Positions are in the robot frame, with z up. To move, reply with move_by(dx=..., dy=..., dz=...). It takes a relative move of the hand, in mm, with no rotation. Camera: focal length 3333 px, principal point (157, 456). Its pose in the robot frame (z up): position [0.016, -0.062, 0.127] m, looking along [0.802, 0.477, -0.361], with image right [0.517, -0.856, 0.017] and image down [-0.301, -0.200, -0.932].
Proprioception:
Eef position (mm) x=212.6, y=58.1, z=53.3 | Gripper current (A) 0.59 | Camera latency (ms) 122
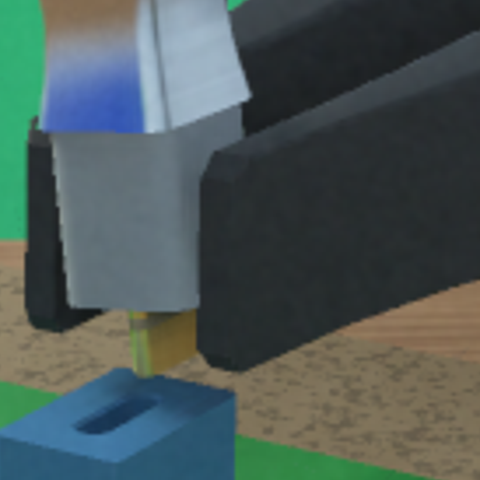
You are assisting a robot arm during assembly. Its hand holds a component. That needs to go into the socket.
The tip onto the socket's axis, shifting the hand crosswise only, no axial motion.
move_by(dx=-6.3, dy=0.6, dz=0.0)
